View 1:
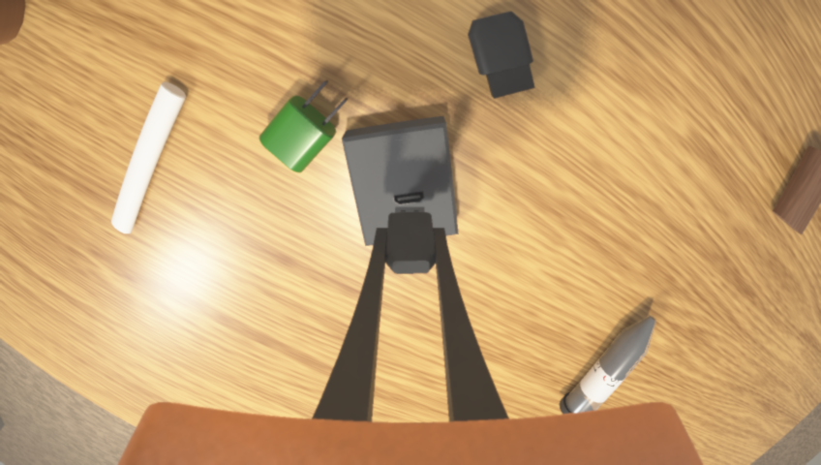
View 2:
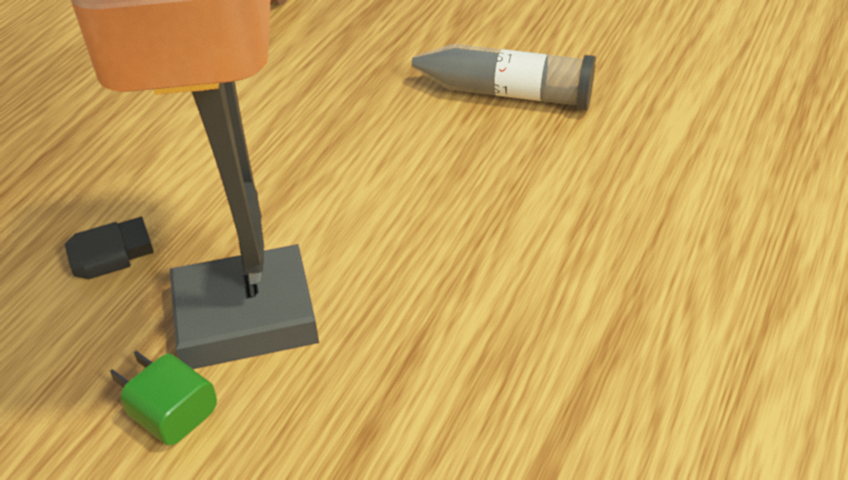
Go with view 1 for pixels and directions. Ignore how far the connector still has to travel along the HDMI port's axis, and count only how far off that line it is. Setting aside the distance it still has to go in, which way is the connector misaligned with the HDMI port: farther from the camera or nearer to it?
Farther
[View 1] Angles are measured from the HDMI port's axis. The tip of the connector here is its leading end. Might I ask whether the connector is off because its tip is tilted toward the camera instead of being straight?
Yes
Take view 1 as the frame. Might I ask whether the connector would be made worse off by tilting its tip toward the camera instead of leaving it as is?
Yes
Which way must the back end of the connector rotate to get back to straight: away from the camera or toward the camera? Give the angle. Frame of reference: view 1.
Toward the camera, 3°
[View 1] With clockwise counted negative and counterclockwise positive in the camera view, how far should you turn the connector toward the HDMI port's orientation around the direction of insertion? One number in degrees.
+8°
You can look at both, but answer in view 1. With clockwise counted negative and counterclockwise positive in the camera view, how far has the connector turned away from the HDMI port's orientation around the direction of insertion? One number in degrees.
-8°
